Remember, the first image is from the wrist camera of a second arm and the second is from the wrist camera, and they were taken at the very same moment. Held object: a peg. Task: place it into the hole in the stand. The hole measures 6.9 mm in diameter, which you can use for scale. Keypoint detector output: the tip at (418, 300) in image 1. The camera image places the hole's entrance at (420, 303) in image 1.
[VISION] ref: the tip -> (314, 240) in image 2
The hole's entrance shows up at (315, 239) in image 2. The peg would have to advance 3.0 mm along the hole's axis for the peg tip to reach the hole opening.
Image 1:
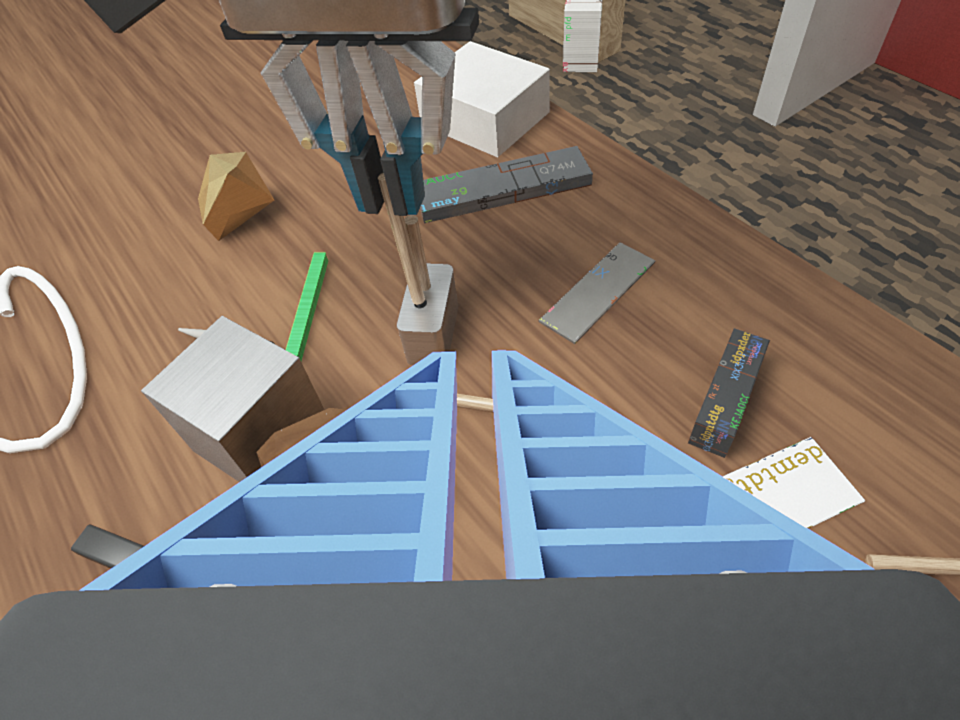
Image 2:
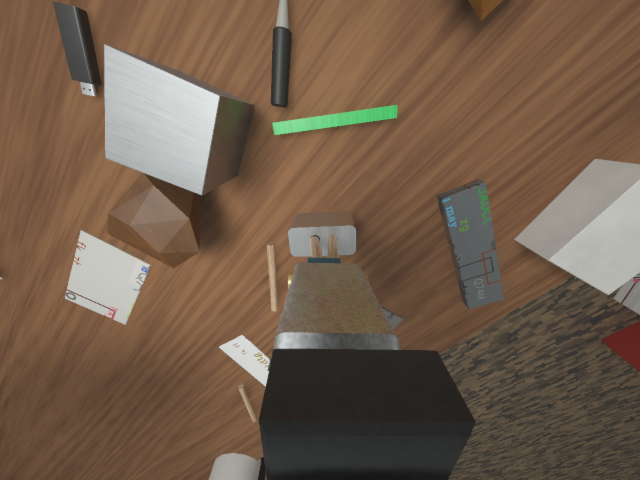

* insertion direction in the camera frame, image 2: [0.03, -0.45, 0.89]
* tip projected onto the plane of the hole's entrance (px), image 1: (419, 303)
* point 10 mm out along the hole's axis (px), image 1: (417, 290)
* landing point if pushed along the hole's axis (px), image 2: (314, 238)
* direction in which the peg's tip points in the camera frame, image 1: [0.14, 0.69, 0.71]

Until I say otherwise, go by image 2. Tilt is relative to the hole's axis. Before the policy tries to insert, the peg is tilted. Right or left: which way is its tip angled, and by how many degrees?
Left, 6.5 degrees

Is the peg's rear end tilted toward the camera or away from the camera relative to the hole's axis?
toward

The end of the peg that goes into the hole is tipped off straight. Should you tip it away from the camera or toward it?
toward

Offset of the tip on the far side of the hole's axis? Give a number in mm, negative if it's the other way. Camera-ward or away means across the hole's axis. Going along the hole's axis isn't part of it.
-0.5
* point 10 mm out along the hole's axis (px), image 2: (314, 246)
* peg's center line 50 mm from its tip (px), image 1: (396, 216)

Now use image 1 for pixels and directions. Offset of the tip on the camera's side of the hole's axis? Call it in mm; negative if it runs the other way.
0.2
